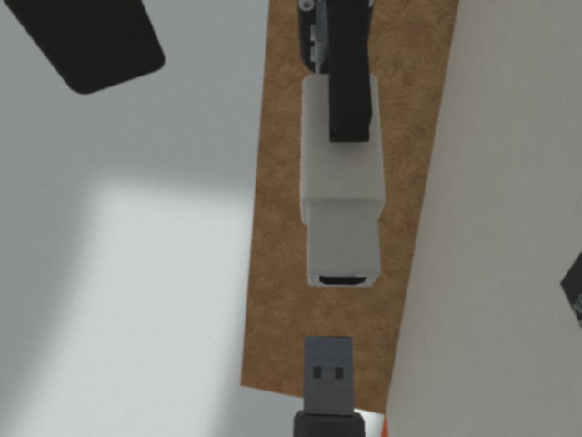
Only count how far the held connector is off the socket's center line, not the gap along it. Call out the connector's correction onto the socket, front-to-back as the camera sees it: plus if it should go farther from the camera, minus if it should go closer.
-2.1 mm

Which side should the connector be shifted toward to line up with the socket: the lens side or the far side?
the lens side

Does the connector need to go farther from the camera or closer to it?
Closer to the camera, by 2.1 mm.

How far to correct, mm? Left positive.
-2.6 mm

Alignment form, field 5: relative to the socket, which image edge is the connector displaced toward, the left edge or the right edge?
Left edge

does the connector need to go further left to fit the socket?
no
